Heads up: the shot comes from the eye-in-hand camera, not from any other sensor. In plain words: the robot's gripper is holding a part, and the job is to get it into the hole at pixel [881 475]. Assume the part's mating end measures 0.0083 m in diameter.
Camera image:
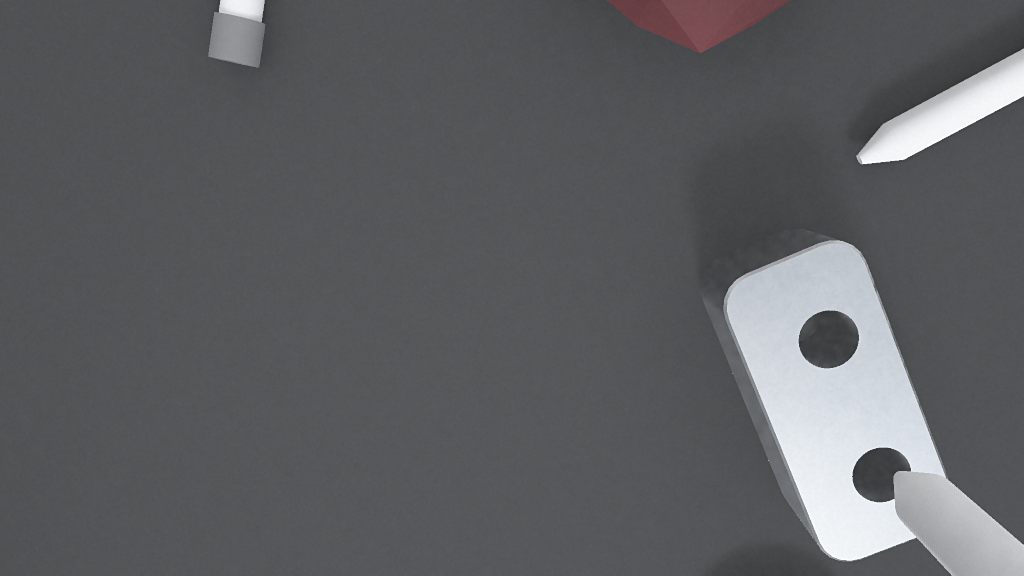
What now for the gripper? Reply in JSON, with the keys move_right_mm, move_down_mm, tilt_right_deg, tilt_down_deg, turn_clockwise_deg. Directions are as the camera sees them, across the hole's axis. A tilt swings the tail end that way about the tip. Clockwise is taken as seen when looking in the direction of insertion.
{"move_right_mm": 14.2, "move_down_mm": 15.5, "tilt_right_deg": -2, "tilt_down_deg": -3, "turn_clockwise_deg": 0}
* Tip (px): (900, 477)
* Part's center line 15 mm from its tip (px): (955, 529)
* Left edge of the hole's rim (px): (852, 474)
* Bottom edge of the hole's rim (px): (879, 502)
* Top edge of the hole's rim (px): (883, 447)
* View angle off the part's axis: 35°
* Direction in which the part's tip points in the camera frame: [0.00, -0.22, 0.98]
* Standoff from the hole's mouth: 39.1 mm
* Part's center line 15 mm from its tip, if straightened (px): (951, 524)
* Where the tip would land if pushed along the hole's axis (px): (812, 396)
